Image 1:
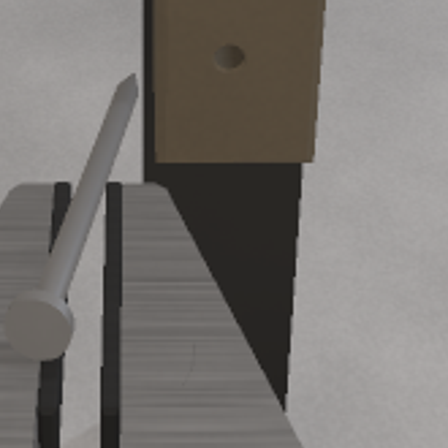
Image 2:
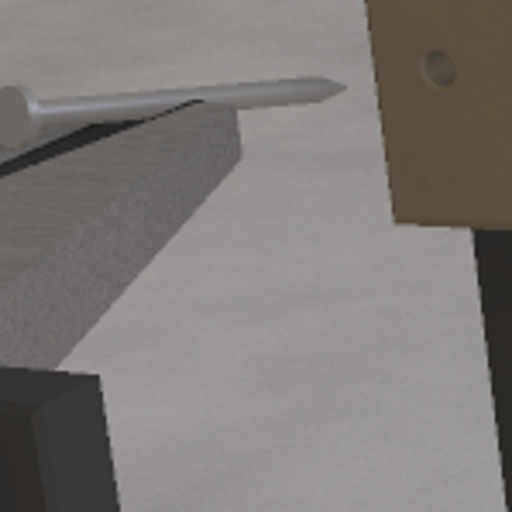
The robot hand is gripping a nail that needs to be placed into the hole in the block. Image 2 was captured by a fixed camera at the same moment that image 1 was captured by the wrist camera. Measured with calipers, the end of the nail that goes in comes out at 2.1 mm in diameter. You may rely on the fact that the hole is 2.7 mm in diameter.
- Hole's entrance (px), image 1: (229, 59)
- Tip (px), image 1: (133, 74)
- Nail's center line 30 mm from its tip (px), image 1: (53, 288)
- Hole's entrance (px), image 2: (437, 69)
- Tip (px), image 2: (346, 87)
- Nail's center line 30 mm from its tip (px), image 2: (54, 113)
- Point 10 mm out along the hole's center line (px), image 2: (366, 103)
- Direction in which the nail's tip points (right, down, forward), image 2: [0.70, -0.10, 0.71]
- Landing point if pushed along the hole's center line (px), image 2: (347, 86)
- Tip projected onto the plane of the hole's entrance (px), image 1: (133, 73)

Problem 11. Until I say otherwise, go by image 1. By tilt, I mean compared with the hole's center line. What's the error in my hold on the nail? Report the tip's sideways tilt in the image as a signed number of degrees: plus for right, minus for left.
10°

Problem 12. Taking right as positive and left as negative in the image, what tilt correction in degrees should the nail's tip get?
-10°

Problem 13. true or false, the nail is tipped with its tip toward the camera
false

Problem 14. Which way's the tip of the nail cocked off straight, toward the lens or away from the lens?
Away

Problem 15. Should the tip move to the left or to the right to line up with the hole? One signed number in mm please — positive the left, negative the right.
-8.8

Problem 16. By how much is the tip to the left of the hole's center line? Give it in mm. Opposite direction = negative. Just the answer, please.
+8.8

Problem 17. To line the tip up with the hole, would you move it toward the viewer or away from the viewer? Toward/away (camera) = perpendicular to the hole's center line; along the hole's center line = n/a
Toward

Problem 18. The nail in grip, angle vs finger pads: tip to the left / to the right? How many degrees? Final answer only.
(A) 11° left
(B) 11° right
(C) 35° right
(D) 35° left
B

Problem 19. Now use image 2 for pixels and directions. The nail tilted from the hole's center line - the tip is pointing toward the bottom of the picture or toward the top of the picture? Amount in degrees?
Down, 14°
